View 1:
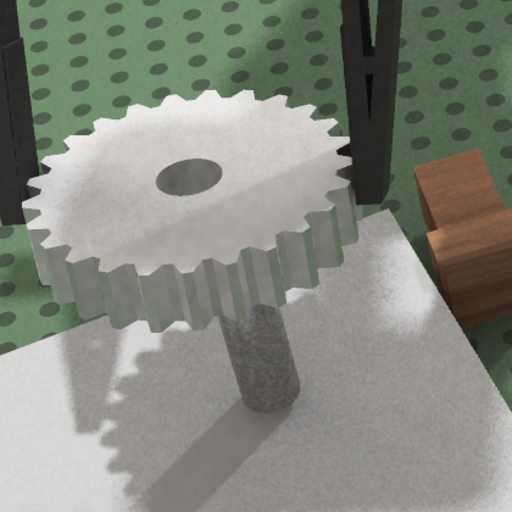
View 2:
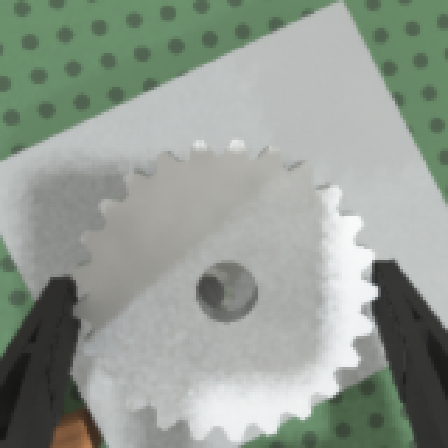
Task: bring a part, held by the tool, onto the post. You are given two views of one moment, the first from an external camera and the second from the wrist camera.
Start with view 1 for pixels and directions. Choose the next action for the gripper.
Swing the part's rear end 4° left and 7° towards the camera, pivoting on its leading end. Move the part 4.3 mm right and 0.7 mm away from the camera. Then guide it straight on.

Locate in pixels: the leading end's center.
[200, 232]

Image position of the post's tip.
[231, 251]

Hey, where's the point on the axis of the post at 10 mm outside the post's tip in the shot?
[219, 211]

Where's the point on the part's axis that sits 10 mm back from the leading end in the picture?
[190, 185]

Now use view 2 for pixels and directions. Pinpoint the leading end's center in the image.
[226, 283]

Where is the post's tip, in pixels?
[207, 292]

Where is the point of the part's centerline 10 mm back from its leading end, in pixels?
[226, 290]

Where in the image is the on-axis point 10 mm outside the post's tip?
[207, 293]

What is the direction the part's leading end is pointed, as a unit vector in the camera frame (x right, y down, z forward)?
[-0.10, -0.09, 0.99]

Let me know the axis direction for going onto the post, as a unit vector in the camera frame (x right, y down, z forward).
[-0.12, 0.06, 0.99]

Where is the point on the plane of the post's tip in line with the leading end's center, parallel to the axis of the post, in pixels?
[225, 282]

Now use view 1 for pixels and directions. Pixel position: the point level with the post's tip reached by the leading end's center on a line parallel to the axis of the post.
[208, 261]

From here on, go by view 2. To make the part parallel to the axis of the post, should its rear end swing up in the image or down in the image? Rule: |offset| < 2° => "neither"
Up

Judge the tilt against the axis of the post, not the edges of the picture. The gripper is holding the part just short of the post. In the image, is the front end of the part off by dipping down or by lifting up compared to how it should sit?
up
